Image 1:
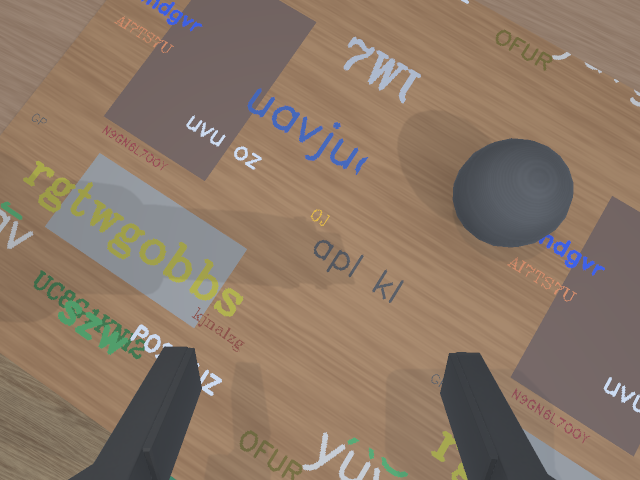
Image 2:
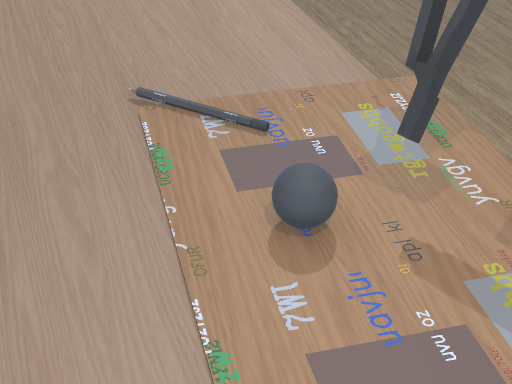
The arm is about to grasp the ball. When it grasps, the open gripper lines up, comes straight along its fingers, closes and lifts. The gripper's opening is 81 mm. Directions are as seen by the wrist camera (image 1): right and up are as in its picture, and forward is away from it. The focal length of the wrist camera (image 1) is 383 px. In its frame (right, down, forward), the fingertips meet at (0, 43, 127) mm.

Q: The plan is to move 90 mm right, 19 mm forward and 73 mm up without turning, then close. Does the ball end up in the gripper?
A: No.

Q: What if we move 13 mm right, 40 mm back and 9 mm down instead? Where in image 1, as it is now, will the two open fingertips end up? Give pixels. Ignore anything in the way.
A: (202, 469) and (561, 477)

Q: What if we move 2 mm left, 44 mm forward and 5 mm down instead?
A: (225, 346) and (407, 350)

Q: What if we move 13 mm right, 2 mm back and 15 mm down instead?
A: (237, 416) and (485, 422)

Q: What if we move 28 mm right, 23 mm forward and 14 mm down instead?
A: (288, 382) and (495, 387)

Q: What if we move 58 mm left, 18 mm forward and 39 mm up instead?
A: (61, 250) and (274, 254)
